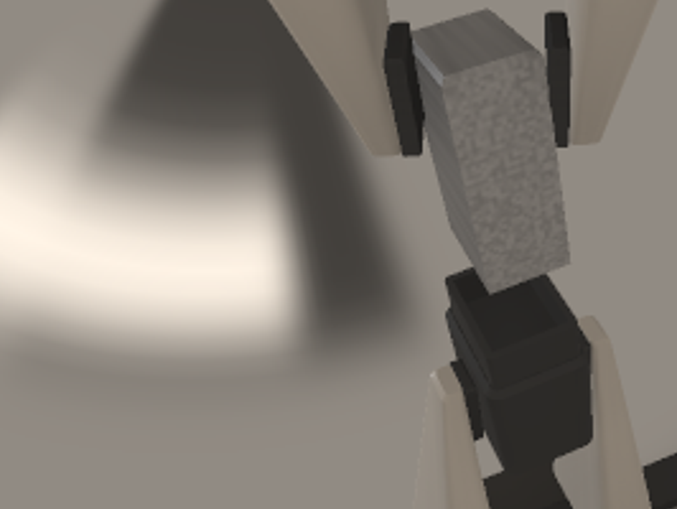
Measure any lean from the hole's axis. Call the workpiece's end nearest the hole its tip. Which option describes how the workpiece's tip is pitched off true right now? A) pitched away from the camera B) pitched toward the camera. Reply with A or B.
B
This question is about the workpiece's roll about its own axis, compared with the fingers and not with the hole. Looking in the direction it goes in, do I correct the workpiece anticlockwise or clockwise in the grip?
clockwise
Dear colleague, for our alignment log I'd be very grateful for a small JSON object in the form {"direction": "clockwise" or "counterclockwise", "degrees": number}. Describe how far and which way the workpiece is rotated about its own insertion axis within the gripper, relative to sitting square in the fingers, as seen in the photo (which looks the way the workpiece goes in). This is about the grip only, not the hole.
{"direction": "counterclockwise", "degrees": 21}
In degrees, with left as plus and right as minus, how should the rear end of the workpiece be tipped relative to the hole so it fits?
-2°
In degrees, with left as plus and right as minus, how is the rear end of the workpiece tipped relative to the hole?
+2°
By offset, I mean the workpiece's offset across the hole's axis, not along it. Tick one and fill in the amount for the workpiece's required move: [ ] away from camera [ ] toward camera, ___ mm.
Away from camera, 6 mm
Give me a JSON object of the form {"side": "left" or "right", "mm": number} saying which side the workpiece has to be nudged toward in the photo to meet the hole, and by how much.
{"side": "left", "mm": 1}
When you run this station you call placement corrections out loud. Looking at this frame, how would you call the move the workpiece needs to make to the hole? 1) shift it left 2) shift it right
1
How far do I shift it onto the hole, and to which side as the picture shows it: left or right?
1 mm to the left
